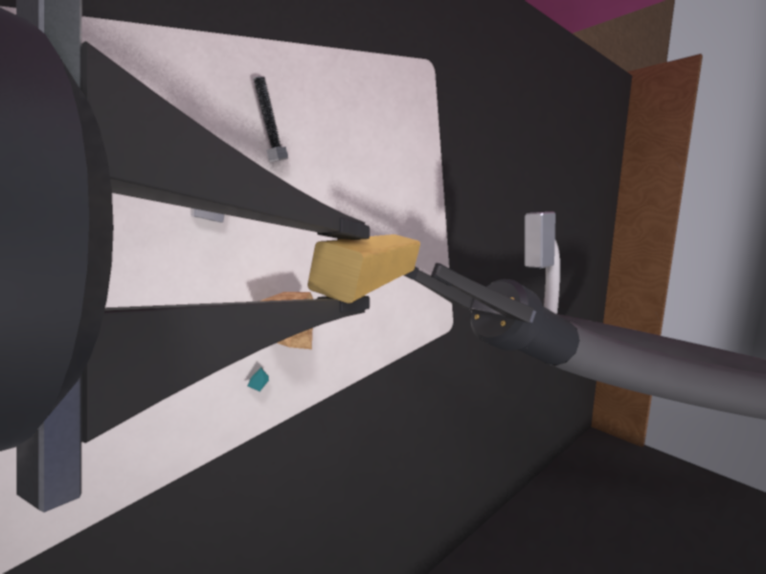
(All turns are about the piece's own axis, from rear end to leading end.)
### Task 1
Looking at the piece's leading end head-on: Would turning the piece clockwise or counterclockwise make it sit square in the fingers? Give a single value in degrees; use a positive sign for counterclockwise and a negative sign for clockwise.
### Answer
-17
